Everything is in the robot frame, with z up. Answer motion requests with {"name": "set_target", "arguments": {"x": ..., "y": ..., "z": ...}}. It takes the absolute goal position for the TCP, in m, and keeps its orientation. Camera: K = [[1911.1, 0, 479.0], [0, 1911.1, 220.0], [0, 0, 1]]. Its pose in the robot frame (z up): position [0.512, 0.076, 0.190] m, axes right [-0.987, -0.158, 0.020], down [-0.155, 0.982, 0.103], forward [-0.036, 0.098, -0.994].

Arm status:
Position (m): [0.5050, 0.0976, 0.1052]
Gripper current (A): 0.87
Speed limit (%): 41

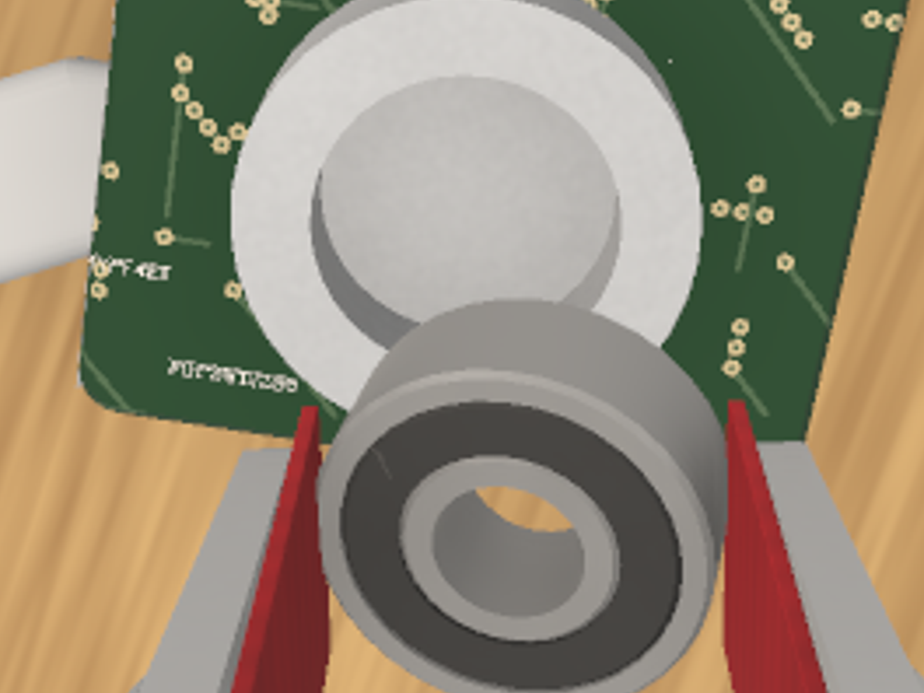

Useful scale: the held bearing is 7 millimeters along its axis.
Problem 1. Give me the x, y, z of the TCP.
[0.5050, 0.0976, 0.1052]

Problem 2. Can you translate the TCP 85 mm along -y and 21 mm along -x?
{"name": "set_target", "arguments": {"x": 0.4840, "y": 0.0126, "z": 0.1052}}

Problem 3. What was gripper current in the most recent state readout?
0.87 A
